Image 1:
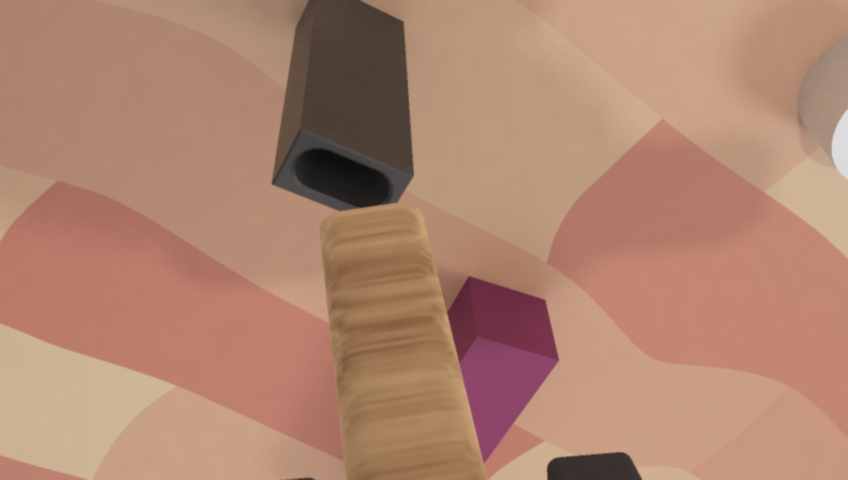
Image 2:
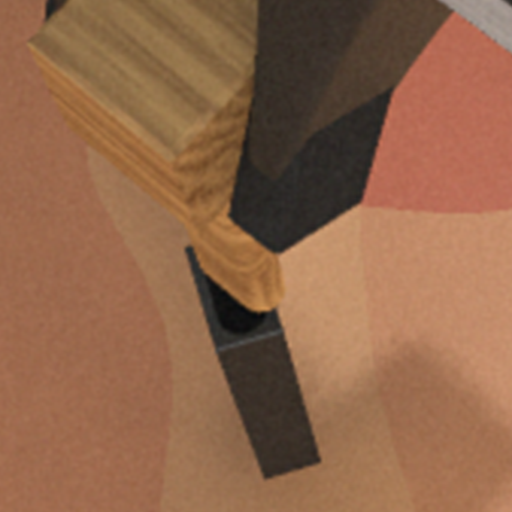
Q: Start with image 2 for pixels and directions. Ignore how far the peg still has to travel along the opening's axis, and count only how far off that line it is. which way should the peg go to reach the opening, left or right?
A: left
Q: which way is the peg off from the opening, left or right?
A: right
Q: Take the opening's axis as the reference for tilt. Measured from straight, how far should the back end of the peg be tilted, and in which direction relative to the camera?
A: 7°, away from the camera
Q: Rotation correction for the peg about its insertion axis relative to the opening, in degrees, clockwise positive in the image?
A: +32
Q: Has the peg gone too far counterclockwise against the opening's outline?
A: Yes
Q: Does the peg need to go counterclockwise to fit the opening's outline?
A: No
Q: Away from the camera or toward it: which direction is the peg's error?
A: Toward the camera.
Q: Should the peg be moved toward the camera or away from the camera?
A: away from the camera
